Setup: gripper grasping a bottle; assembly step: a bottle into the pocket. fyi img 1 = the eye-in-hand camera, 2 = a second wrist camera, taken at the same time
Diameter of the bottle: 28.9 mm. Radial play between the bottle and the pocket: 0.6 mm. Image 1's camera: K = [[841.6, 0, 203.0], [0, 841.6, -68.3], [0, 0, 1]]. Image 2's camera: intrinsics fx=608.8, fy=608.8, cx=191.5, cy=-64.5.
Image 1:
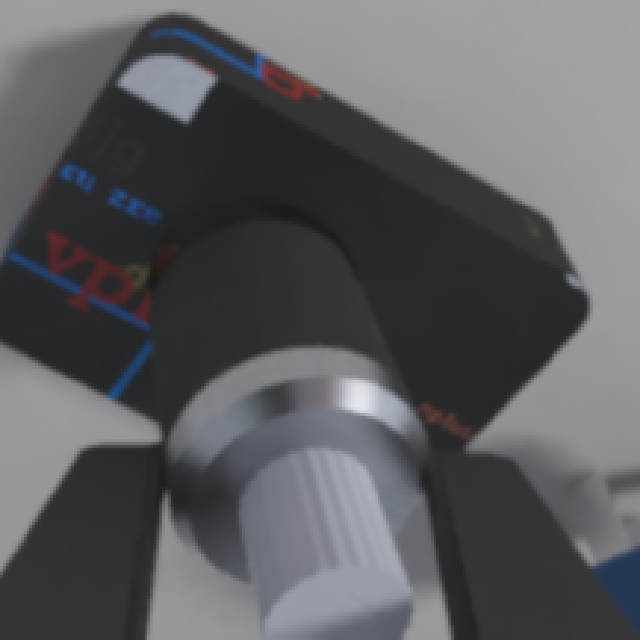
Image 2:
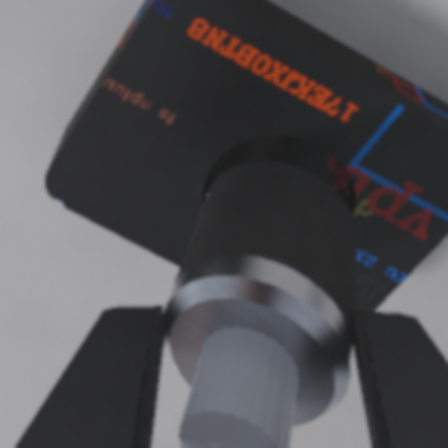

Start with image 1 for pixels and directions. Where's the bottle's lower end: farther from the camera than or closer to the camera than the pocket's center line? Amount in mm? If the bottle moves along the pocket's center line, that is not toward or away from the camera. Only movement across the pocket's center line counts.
0.9 mm closer

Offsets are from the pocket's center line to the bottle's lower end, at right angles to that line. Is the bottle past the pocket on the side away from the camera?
No
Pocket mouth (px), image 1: (252, 287)
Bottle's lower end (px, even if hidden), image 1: (251, 300)
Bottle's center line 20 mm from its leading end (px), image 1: (284, 423)
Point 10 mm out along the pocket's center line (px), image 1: (251, 341)
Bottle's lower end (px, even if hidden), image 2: (279, 217)
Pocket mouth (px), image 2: (278, 200)
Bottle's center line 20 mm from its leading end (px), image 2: (261, 307)
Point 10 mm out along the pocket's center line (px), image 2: (282, 239)
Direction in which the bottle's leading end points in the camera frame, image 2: [0.28, -0.31, 0.91]
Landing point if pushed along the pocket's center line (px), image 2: (278, 203)
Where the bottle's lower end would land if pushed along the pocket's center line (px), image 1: (252, 281)

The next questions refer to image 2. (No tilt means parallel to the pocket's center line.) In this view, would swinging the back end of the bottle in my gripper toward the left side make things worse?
Yes

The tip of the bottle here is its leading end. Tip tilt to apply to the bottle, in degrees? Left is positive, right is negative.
+12°
